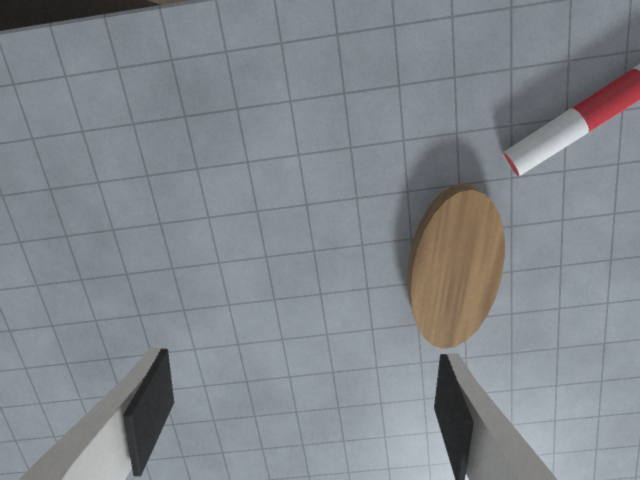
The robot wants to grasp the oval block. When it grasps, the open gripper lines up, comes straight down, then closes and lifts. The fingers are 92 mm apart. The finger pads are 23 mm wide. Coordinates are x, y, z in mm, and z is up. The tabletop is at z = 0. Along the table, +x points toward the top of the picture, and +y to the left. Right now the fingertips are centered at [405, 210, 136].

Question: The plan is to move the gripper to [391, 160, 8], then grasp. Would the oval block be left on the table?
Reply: Yes.

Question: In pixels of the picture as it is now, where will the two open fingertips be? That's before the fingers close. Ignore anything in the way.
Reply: [321, 265] and [473, 267]
